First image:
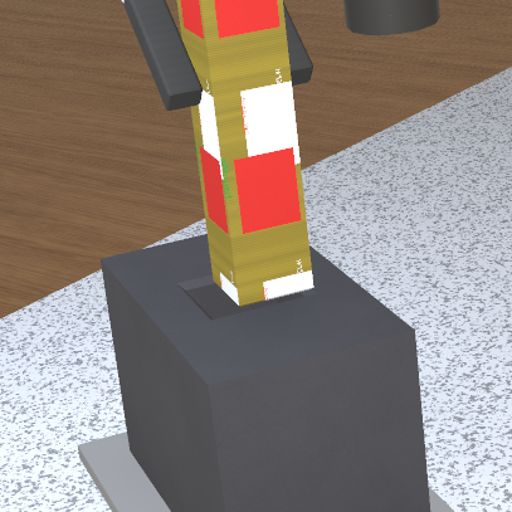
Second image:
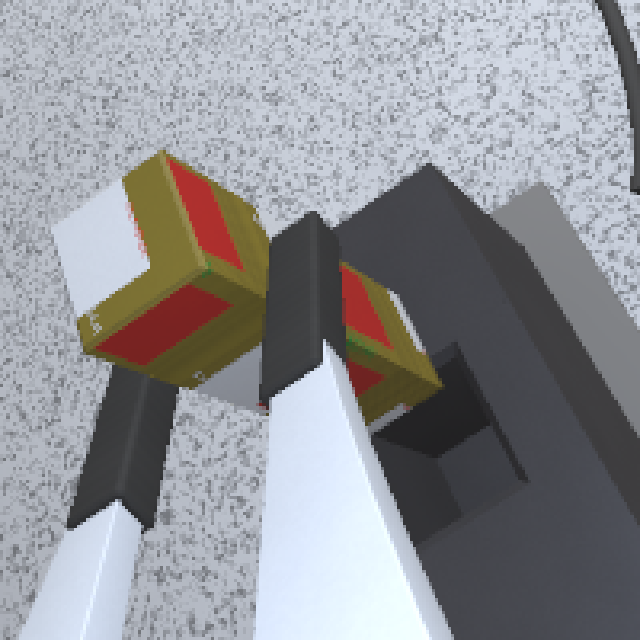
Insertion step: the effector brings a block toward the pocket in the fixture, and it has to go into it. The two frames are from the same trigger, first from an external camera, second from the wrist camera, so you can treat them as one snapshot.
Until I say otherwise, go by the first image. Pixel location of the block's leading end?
(263,285)
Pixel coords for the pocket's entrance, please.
(245,288)
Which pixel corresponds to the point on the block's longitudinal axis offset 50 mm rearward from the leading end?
(242,108)
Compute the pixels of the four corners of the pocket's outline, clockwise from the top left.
(185,283), (272,262), (307,292), (215,315)
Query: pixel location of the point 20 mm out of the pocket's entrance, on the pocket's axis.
(236,221)
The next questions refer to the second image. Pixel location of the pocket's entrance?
(426,450)
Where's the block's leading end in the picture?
(377,369)
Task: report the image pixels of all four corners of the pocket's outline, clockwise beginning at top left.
(344,425), (451,354), (516,479), (399,553)
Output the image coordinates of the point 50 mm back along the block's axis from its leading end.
(249,307)
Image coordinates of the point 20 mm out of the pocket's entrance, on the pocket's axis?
(383,434)
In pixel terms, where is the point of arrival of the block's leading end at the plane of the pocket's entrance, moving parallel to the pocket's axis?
(391,376)
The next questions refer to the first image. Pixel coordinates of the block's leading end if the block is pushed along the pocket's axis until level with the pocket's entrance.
(265,308)
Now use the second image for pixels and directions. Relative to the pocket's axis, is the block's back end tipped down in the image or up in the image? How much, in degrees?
0°
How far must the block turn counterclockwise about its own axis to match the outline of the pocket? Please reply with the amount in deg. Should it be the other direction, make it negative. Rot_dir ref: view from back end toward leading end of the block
0
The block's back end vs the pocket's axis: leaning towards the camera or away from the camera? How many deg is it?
0°
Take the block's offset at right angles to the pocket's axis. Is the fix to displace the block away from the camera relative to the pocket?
No
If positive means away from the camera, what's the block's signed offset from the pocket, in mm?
+12.8 mm
